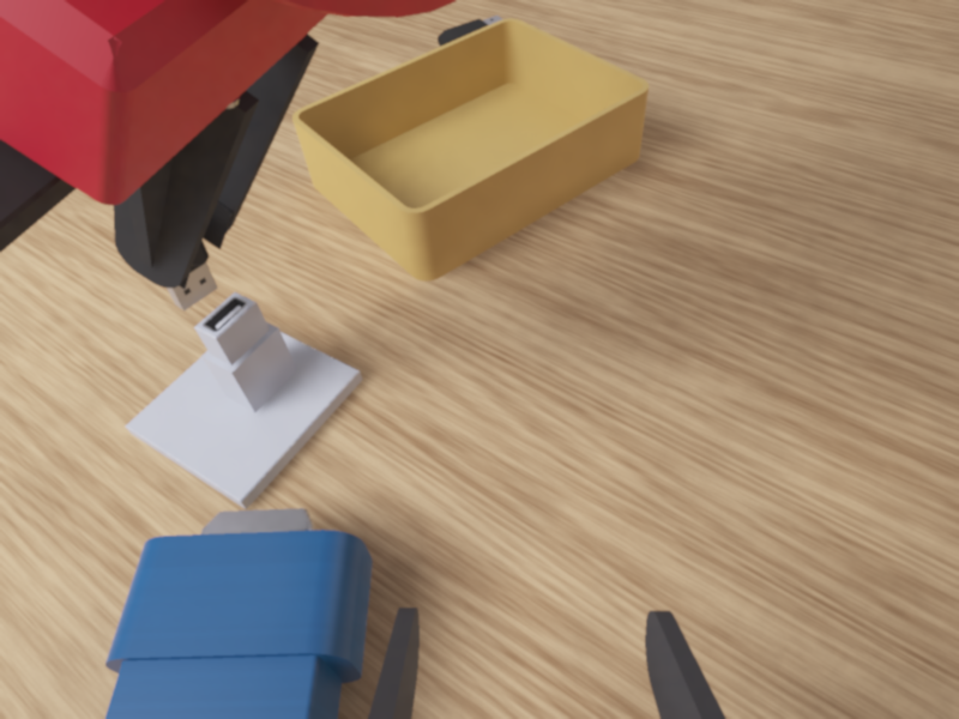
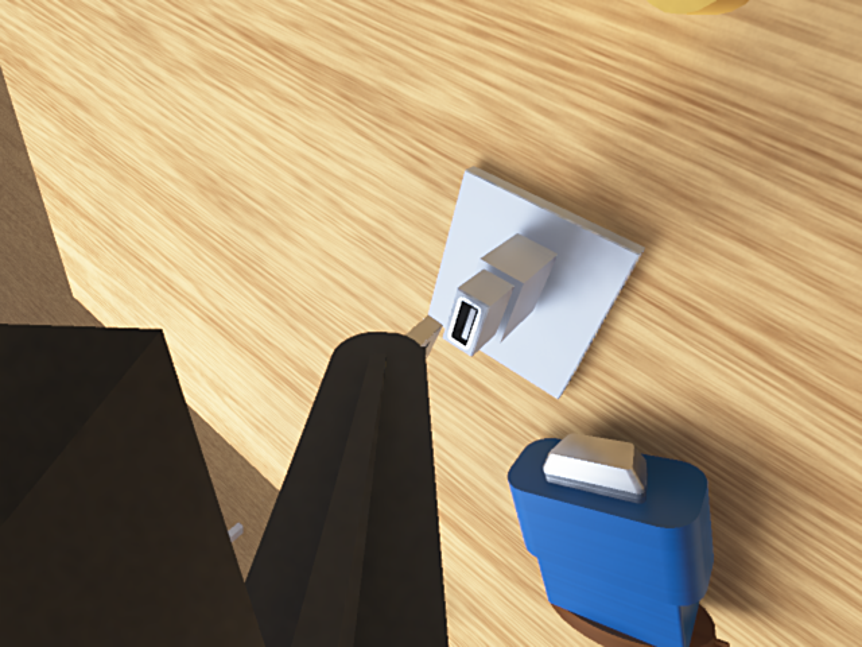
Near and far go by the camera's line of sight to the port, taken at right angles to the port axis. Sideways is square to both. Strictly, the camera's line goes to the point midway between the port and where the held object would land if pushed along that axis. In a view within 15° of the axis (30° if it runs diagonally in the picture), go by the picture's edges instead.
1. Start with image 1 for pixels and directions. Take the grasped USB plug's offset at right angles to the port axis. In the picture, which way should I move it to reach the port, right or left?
right
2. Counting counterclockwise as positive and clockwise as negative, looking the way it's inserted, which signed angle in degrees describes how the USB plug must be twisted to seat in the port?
7°
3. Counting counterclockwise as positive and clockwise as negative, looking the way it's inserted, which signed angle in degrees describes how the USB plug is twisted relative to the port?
-7°
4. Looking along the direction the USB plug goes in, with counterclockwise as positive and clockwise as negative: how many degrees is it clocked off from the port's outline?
-7°
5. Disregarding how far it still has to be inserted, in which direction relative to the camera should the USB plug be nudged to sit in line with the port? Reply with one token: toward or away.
toward
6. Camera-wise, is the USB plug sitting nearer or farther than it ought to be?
farther
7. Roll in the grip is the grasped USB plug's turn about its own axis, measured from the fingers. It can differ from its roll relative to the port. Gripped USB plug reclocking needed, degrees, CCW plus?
+19°
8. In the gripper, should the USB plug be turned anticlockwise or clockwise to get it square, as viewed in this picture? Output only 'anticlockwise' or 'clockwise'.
anticlockwise
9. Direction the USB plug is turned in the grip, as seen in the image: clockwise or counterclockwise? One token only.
clockwise
